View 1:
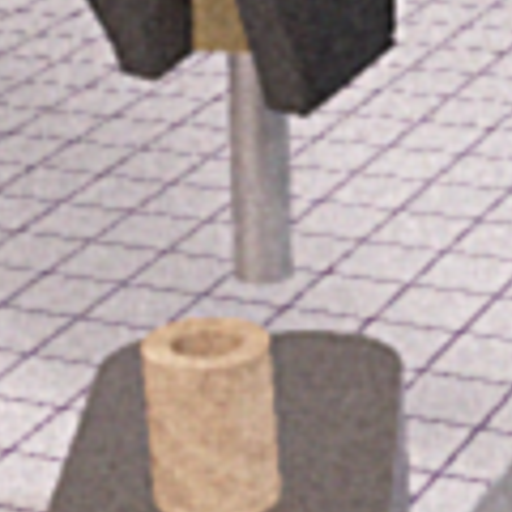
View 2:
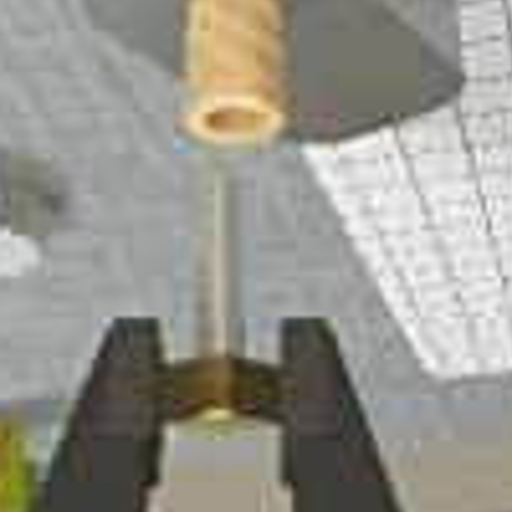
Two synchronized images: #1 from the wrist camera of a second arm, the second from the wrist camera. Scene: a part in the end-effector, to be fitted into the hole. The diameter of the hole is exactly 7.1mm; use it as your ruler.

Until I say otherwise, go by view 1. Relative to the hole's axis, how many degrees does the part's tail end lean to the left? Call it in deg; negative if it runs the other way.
-3

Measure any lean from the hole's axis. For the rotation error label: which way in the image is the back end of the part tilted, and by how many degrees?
Right, 3°

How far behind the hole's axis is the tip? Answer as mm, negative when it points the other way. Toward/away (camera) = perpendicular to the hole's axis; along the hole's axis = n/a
3.2

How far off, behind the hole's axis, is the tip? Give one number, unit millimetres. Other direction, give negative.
3.2

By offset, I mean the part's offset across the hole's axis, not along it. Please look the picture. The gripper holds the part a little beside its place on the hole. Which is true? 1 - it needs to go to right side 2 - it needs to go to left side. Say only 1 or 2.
2

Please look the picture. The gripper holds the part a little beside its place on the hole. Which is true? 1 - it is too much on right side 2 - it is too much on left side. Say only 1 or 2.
1

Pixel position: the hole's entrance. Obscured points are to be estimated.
(205, 341)

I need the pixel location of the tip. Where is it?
(263, 275)

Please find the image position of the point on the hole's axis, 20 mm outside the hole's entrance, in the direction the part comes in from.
(190, 153)

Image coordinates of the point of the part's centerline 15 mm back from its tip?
(259, 130)

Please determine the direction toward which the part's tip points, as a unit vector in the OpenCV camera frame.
[0.04, 0.98, 0.19]

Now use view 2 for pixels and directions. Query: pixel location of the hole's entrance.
(234, 121)

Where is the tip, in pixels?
(218, 182)

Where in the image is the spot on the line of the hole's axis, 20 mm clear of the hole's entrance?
(233, 267)

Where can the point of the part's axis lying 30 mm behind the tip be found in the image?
(221, 410)

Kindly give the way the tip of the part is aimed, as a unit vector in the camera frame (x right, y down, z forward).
[-0.02, -0.92, 0.39]

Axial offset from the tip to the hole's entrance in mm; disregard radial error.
5.4 mm

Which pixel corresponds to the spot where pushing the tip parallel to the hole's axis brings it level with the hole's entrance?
(219, 146)

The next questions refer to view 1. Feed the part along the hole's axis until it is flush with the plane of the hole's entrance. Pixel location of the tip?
(266, 324)
